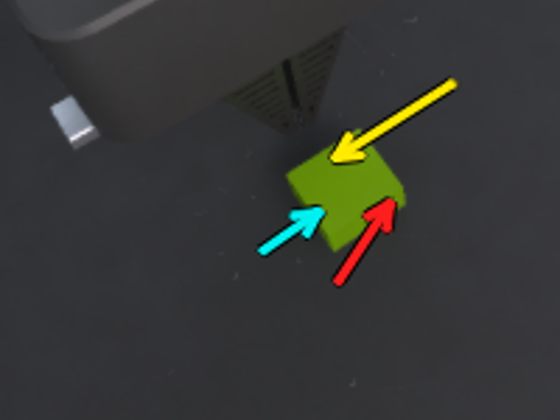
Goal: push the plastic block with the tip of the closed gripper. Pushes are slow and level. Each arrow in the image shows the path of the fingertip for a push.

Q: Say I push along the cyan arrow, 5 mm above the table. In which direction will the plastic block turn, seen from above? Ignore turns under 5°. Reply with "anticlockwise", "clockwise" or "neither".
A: neither

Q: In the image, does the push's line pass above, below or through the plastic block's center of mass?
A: Through it

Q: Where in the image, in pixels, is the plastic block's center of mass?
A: [346, 189]

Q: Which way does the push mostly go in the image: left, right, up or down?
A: right

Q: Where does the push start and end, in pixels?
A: From [263, 250] to [318, 212]
